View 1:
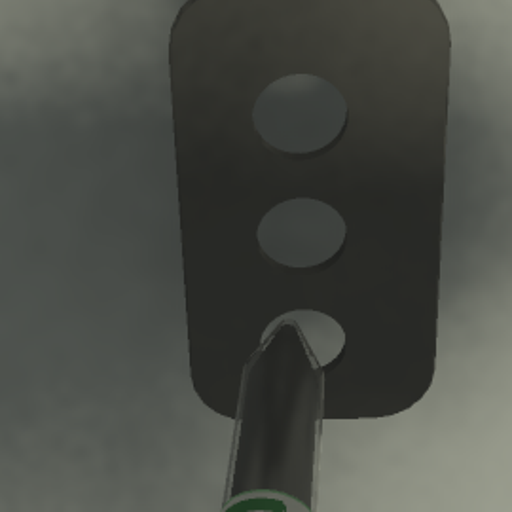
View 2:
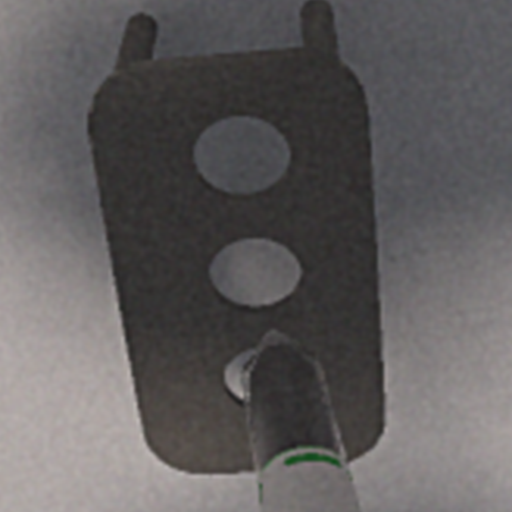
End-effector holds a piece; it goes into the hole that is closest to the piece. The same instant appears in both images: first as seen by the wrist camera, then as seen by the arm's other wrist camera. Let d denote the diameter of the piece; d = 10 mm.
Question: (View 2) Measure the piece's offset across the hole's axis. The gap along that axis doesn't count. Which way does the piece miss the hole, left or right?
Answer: right
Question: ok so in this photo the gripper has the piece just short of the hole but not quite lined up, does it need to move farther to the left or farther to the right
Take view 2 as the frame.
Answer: farther to the left
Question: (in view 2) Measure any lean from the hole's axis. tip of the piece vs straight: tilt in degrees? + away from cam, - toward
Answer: +5°
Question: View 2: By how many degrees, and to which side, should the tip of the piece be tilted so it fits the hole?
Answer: 6° to the right
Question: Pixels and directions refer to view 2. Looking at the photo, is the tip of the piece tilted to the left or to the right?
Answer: To the left.
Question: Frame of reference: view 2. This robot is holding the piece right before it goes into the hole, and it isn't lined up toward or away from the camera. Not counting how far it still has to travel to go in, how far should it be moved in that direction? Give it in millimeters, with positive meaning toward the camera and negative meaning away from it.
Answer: -2 mm
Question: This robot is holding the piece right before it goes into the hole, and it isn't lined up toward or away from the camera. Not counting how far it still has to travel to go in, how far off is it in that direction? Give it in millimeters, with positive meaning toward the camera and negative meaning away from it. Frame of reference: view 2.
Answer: +2 mm
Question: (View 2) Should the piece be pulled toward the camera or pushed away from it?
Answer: pushed
